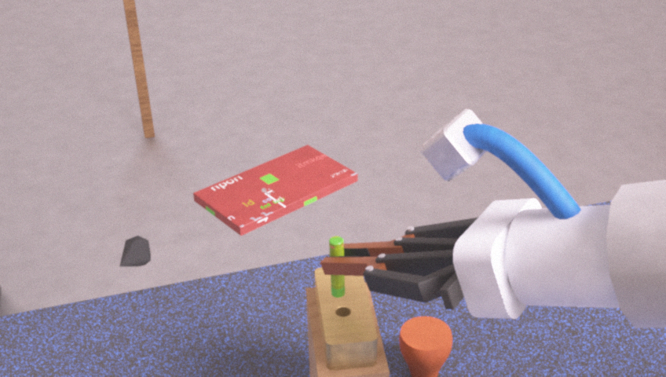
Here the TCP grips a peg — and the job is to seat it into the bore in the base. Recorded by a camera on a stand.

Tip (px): x=338, y=293
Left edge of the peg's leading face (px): x=332, y=294
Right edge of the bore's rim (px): x=350, y=311
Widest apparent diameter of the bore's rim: 15 px
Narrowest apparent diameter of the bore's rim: 10 px
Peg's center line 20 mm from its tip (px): x=337, y=271
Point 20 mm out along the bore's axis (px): x=342, y=288
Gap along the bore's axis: 12 mm
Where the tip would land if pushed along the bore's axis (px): x=338, y=307
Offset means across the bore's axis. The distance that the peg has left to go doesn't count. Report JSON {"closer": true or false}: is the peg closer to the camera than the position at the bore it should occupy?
{"closer": false}
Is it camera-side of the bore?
No.
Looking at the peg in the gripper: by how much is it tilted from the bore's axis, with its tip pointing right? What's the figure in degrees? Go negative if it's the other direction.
1
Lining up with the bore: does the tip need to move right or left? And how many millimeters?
3 mm right
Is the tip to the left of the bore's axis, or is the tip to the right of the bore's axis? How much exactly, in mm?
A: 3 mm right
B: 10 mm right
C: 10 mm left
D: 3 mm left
D
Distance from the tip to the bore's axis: 5 mm
